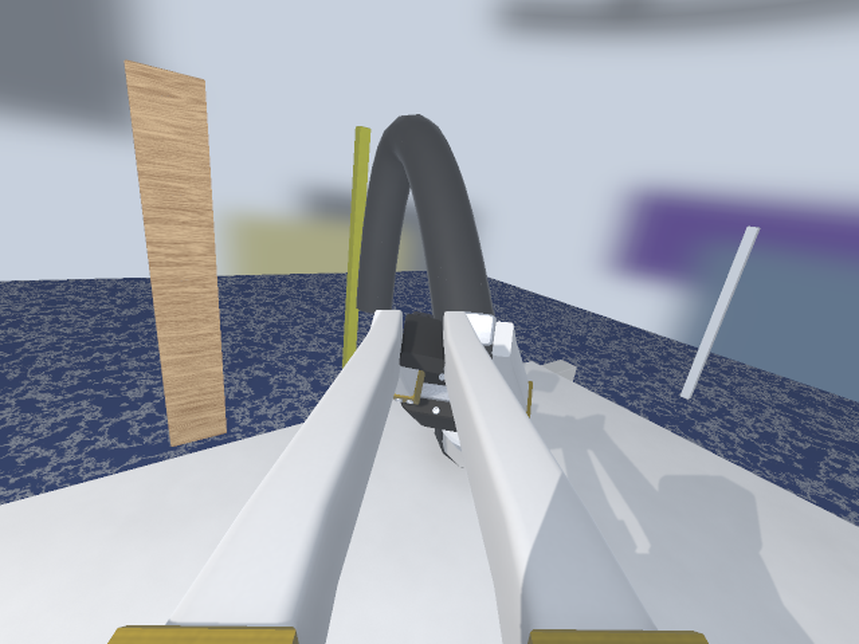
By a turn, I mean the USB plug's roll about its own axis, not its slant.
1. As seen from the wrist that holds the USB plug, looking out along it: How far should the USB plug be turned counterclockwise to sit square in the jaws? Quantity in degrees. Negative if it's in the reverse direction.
11

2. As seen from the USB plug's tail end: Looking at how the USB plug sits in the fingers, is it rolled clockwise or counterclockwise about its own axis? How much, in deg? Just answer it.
clockwise, 11°

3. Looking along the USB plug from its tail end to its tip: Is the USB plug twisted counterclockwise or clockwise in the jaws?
clockwise

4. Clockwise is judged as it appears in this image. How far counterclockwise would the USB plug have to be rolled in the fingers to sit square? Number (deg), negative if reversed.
11
